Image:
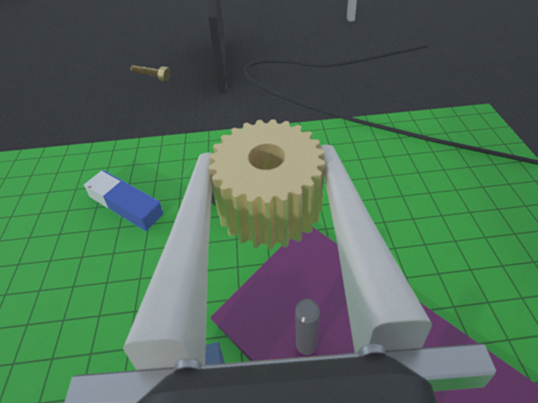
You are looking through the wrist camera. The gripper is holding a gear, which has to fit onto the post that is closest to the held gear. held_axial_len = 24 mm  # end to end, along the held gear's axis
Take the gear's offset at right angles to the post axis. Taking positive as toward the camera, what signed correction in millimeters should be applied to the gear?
+1 mm
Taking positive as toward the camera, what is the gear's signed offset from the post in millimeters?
-1 mm
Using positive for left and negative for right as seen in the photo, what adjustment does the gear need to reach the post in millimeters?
-15 mm
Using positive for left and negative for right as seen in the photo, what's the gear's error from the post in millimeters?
+15 mm
